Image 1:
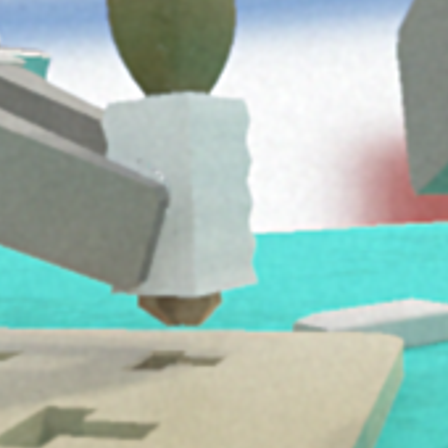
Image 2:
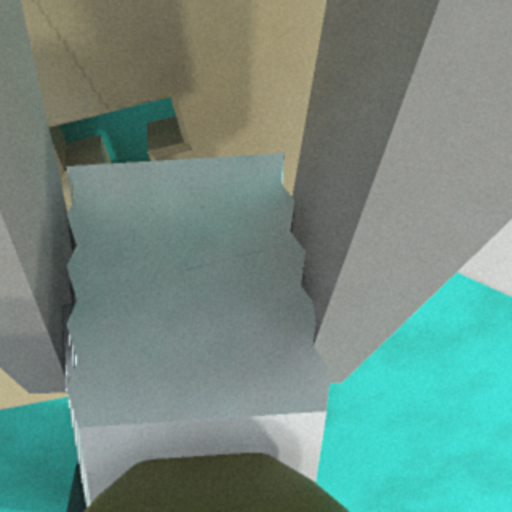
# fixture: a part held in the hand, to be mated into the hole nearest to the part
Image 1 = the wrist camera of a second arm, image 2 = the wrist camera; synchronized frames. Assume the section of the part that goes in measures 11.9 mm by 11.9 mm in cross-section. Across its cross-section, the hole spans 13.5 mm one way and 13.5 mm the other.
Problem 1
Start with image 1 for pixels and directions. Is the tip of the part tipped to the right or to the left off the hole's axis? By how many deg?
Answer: 1° left
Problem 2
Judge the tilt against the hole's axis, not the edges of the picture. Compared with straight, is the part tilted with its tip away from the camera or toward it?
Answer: It's tilted with its tip toward the camera.
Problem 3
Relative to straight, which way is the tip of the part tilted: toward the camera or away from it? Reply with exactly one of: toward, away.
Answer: toward
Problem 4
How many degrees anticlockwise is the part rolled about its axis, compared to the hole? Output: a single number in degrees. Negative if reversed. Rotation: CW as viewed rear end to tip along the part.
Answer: -13
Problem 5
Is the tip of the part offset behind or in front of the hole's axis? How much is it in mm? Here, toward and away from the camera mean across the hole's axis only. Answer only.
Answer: 4.8 mm behind
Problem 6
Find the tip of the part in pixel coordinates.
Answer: [186, 325]
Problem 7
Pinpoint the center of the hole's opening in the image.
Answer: [177, 360]
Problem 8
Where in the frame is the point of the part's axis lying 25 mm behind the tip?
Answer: [180, 176]
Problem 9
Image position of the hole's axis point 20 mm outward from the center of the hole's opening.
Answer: [171, 240]
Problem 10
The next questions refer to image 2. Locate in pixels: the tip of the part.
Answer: [173, 189]
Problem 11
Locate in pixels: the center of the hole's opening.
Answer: [126, 168]
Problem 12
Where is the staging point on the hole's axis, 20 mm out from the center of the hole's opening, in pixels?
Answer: [126, 299]
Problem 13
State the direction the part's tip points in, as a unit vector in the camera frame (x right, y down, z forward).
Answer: [-0.06, -0.81, 0.59]
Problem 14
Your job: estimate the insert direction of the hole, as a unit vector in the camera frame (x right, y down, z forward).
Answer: [-0.02, -0.81, 0.58]
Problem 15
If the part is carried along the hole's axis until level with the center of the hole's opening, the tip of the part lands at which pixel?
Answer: [172, 159]
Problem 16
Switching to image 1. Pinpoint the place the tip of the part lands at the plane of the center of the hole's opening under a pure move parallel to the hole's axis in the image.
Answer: [188, 354]
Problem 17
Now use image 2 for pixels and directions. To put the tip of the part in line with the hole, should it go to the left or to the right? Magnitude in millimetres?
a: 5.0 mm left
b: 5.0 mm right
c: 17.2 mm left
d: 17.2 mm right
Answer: a
